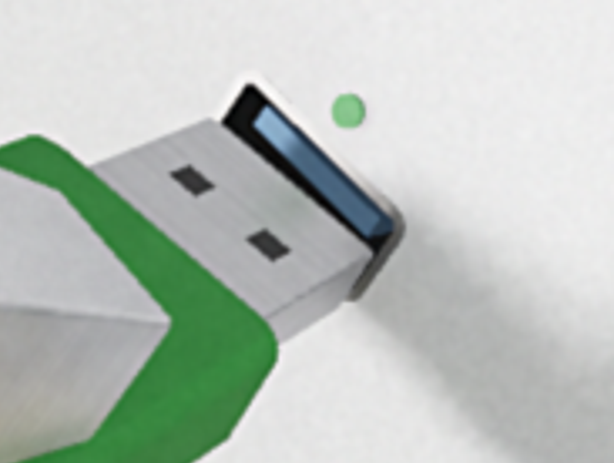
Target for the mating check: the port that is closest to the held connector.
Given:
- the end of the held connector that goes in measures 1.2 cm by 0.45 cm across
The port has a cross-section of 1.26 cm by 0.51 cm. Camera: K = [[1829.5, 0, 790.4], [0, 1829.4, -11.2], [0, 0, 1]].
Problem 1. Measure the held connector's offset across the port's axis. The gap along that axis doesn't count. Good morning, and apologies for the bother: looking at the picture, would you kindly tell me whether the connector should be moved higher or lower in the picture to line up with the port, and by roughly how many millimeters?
Higher, by 1.3 mm
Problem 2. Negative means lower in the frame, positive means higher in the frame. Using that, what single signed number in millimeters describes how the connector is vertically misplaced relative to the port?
-1.3 mm
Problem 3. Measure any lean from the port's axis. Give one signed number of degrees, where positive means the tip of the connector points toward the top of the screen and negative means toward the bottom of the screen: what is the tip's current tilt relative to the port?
11
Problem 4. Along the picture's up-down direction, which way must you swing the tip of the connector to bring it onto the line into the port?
Downward
